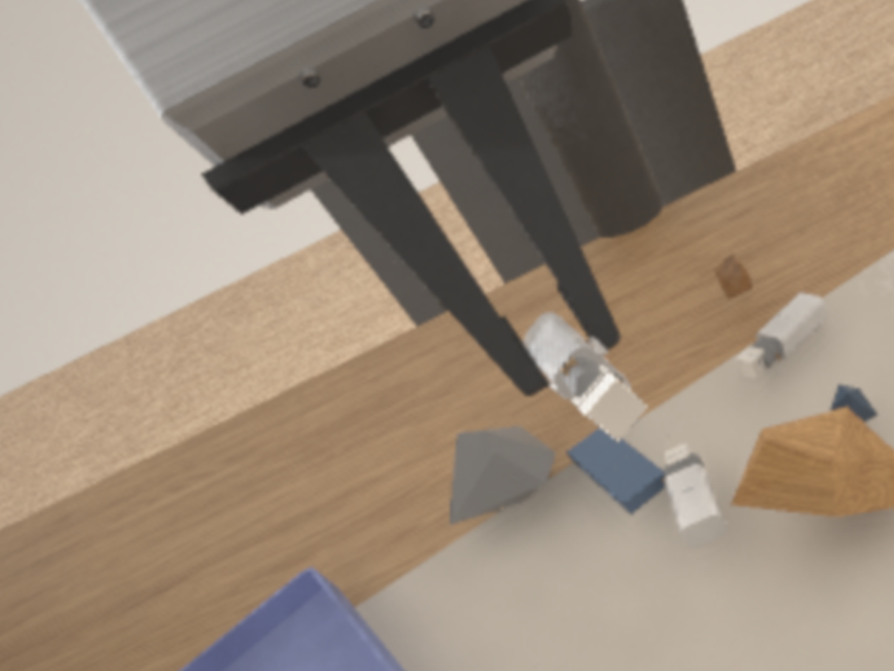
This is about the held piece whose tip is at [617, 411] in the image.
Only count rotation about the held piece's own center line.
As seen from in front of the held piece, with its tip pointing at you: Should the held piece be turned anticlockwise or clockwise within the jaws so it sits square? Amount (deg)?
18 deg clockwise
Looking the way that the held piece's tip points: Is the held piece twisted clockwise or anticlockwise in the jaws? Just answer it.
clockwise
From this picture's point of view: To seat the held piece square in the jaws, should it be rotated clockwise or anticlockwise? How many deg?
18 deg clockwise
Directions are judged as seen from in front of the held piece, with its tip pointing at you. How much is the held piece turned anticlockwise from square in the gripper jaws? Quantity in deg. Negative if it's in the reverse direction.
18
